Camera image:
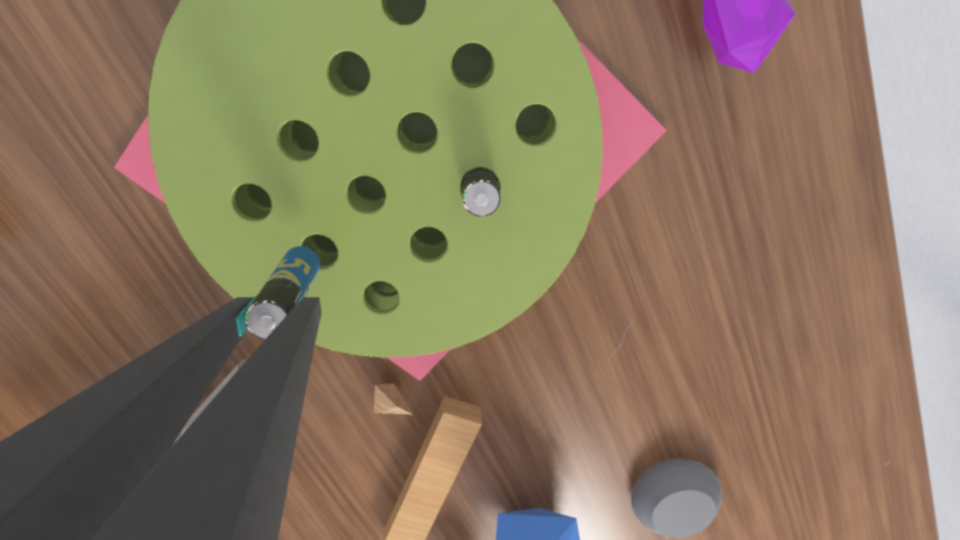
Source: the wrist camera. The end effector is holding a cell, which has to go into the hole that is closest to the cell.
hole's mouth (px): (318, 252)
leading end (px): (302, 262)
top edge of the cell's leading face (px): (299, 245)
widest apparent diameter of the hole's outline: 39 px
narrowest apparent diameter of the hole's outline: 34 px
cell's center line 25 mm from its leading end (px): (286, 288)
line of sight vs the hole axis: 25 deg
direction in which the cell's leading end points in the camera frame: [-0.08, -0.39, 0.92]
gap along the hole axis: 0.011 m
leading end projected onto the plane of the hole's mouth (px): (308, 252)

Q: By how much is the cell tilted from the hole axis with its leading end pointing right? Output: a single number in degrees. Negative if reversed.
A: -3
